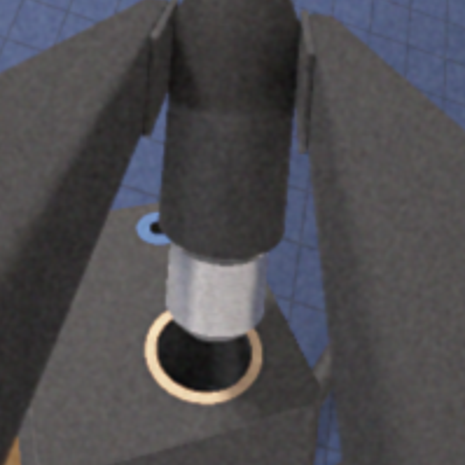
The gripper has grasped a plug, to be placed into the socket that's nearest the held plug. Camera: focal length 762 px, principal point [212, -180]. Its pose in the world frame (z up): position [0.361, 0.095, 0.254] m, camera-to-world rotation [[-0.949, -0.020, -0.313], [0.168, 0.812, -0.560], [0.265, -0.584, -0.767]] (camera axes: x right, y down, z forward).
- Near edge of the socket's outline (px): [200, 393]
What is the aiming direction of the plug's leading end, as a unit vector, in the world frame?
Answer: [0.05, 0.79, -0.61]
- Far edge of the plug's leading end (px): [215, 296]
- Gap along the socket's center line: 7.8 mm
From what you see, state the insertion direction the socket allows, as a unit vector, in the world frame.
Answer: [-0.02, 0.68, -0.73]
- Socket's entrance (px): [203, 348]
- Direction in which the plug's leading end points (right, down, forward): [-0.08, 1.00, 0.01]
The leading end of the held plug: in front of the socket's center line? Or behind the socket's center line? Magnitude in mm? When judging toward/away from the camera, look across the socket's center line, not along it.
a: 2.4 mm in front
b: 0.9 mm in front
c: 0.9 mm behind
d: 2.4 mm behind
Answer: a
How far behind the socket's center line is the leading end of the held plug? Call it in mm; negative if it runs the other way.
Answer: -2.4
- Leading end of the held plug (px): [213, 317]
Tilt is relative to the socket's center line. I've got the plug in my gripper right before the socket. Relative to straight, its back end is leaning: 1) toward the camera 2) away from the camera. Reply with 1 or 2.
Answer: 2
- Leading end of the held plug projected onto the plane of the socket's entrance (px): [210, 363]
